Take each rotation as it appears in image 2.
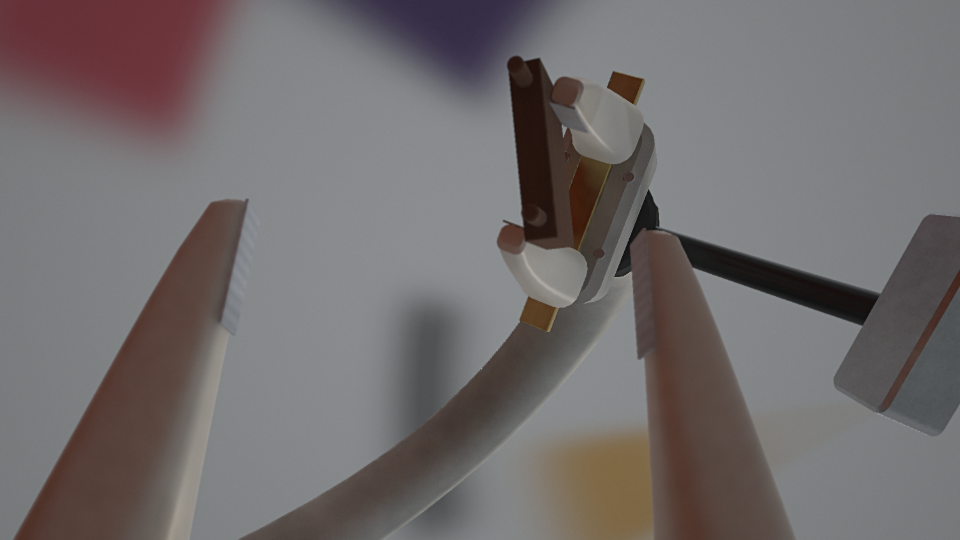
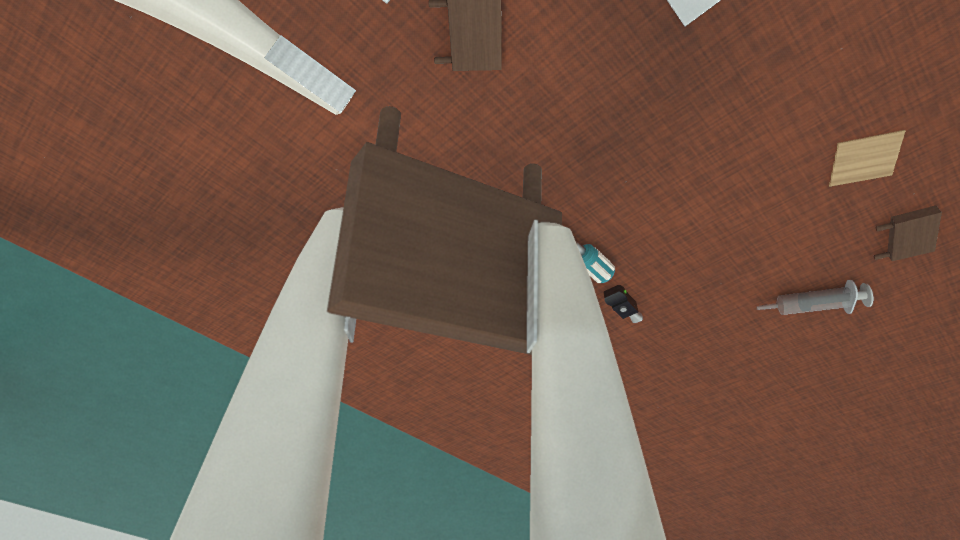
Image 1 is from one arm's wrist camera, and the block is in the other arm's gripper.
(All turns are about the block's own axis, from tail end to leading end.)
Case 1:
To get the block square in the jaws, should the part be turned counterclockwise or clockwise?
counterclockwise
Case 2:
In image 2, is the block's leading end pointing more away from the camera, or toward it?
away
